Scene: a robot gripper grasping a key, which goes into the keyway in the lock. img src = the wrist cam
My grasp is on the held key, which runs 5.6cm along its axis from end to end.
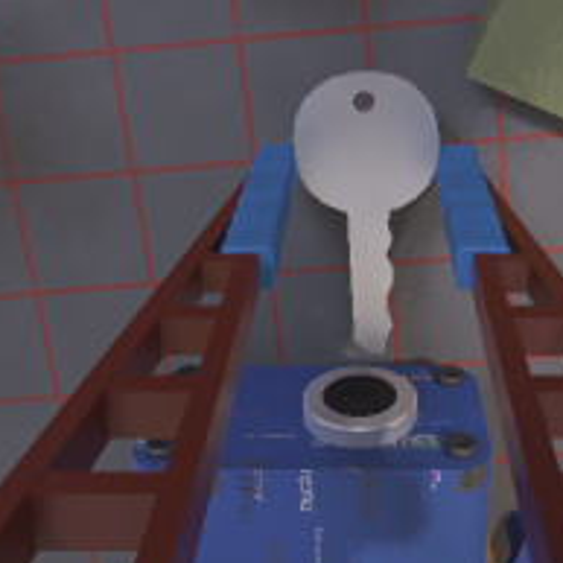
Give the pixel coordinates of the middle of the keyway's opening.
(359, 395)

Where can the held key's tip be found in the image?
(376, 350)

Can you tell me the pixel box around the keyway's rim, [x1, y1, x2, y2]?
[336, 391, 382, 399]

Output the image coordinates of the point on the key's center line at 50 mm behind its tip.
(364, 104)

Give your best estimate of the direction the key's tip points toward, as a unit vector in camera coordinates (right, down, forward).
[0.05, 0.96, 0.26]

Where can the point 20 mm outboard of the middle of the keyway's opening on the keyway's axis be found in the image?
(359, 299)

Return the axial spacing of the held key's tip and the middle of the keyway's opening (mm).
5 mm

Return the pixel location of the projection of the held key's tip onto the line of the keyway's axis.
(359, 373)

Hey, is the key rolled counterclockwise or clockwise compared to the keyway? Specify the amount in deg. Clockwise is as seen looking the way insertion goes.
Unclear from this view: probably between 21° clockwise and 7° counterclockwise. A closer look or another angle would help.

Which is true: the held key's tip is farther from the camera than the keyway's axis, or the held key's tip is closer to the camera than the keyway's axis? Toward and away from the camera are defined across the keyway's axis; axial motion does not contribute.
Farther

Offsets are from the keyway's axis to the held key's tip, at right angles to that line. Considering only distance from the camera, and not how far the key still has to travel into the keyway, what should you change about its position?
Move it closer to the camera

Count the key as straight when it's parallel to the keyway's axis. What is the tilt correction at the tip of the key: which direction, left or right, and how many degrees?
Left, 3°
